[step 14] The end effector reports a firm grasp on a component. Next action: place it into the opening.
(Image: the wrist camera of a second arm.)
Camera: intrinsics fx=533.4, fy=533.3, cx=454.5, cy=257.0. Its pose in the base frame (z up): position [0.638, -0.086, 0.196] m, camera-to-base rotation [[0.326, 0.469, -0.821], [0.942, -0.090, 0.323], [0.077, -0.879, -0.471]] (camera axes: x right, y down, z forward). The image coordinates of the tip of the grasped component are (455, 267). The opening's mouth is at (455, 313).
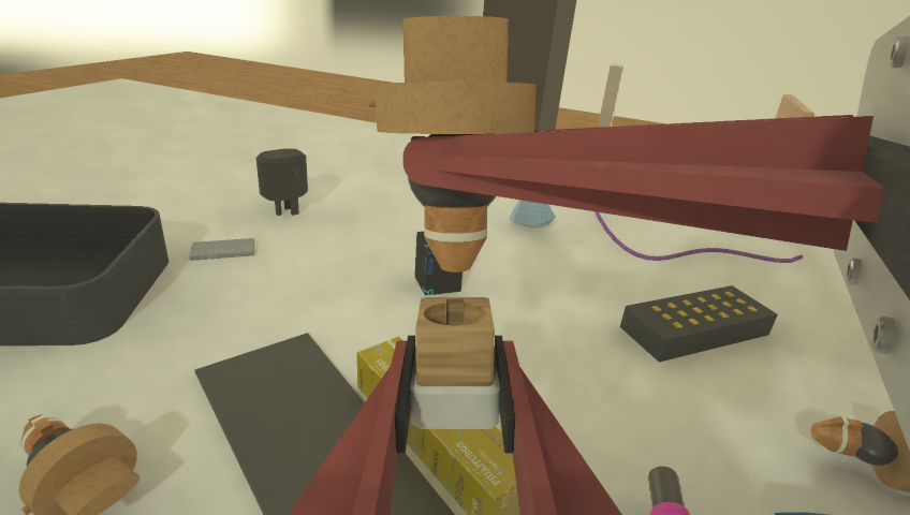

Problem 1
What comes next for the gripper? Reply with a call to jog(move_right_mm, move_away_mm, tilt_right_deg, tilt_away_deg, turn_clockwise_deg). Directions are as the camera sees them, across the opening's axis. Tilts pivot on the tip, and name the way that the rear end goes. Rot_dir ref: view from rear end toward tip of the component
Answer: jog(-0.2, 0.0, 0, 0, 0)

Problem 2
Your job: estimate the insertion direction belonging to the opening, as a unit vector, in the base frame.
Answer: [0.23, 0.00, -0.97]

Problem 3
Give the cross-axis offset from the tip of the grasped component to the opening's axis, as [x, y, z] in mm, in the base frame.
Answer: [-0.1, -0.2, 0.0]

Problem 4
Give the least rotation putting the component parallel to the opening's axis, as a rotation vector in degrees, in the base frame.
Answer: [0, 0, 0]

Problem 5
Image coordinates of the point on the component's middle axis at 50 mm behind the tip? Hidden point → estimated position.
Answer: (455, 37)

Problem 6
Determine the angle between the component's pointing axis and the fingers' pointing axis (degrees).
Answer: 90°

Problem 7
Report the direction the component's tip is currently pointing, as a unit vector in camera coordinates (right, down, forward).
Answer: [0.00, 0.96, 0.27]

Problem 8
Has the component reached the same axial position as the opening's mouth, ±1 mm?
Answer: No

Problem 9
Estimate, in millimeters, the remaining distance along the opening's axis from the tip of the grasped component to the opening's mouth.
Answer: 11.3 mm

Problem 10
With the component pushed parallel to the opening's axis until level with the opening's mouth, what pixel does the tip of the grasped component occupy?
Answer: (455, 313)

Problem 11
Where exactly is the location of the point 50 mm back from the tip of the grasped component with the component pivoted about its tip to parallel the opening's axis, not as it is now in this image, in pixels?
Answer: (455, 37)
